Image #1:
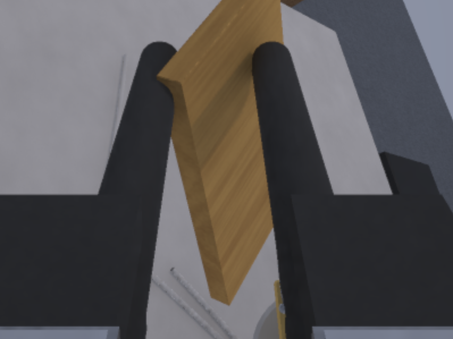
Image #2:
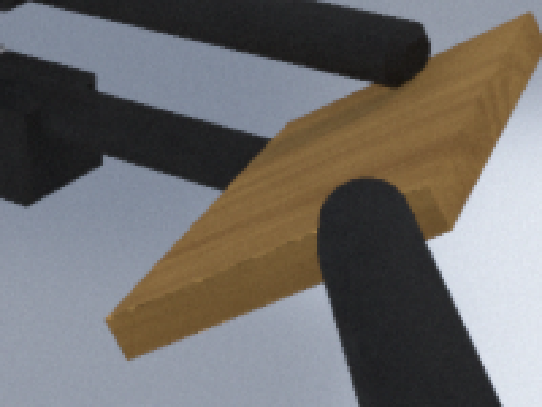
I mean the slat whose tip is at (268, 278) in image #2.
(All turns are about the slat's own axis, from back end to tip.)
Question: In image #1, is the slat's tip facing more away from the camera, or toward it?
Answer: Away
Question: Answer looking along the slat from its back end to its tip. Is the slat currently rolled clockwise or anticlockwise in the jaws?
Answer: Clockwise
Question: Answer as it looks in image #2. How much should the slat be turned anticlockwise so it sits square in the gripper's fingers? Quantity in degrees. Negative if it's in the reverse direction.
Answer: -29
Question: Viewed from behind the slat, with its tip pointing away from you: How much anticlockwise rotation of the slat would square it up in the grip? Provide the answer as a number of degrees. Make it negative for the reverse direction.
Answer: 29
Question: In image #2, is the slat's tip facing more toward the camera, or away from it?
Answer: Toward
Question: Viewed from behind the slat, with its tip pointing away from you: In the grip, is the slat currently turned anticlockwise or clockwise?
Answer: Clockwise
